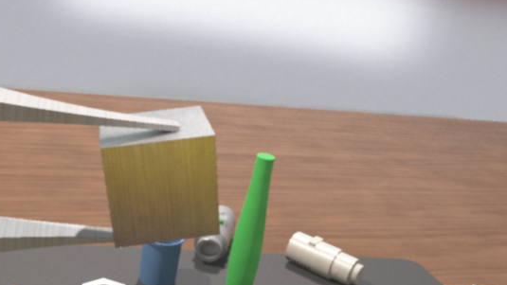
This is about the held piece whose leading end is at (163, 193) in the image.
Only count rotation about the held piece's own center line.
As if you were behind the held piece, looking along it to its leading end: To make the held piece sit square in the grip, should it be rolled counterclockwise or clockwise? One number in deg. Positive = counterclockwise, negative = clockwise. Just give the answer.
+13
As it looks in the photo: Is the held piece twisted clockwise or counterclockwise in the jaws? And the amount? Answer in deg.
13 deg counterclockwise
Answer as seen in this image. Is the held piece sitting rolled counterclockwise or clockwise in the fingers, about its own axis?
counterclockwise
